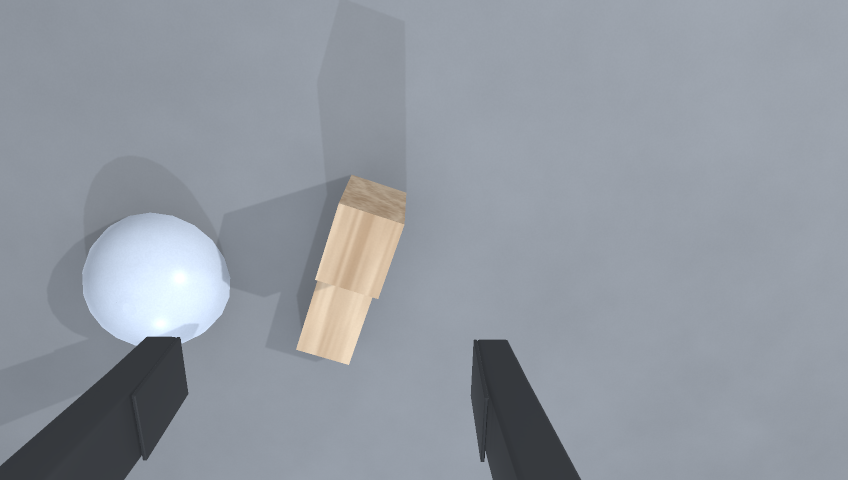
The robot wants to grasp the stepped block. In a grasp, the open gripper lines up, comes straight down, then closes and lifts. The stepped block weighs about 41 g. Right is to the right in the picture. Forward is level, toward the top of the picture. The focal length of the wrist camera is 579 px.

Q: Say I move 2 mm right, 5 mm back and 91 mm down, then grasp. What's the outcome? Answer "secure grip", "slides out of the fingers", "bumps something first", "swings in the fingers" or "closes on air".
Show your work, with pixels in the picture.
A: Open fingertips: [267, 265] and [457, 267]
Their height above the table: 26 mm
Way in: clear.
The fingers overlap it by 22 mm from their tips.
Width at the pads: 30 mm
Once gripped, the pads press on it about 10° from head-on.
Weight: about 41 g
Center of mass: [355, 258], 3 mm horizontally from the middle of where it's gripped
The pads can hold that.
Answer: secure grip

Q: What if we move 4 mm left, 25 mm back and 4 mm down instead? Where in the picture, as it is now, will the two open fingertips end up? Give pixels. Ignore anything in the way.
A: [188, 426] and [455, 427]

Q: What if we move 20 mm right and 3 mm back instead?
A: [255, 374] and [539, 377]
